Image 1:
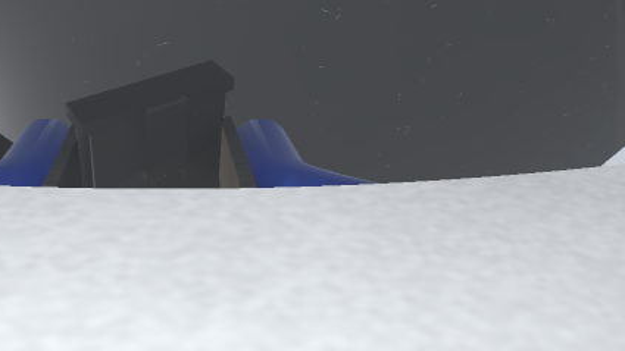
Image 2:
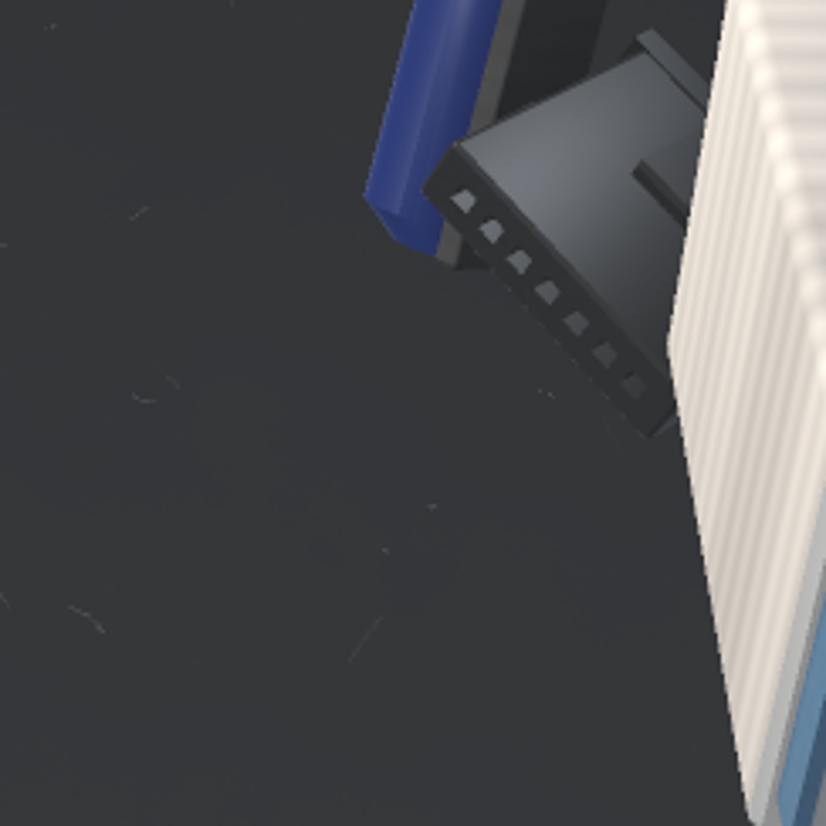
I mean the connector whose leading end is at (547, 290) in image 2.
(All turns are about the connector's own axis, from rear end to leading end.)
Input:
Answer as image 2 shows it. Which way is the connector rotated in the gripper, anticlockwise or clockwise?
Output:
clockwise
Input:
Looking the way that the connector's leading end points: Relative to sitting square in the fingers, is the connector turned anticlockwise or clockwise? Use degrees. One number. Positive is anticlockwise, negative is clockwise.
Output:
30
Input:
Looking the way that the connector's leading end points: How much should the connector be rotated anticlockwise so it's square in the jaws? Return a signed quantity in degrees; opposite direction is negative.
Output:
-30
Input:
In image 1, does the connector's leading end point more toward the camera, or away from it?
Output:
away
